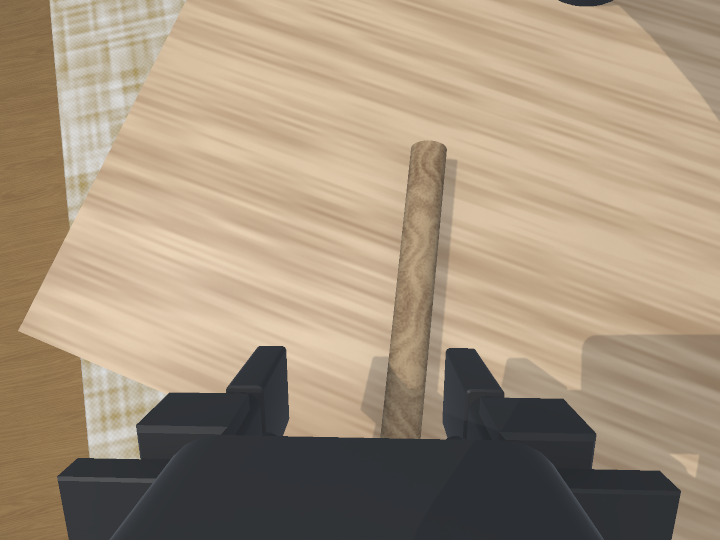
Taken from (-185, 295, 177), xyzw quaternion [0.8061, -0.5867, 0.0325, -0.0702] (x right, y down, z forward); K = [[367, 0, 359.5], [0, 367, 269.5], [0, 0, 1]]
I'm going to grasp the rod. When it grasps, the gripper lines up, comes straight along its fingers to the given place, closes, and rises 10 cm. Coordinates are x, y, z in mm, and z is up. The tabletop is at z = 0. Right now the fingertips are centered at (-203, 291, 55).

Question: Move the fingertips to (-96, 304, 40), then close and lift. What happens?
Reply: The fingers miss it, and close on air.
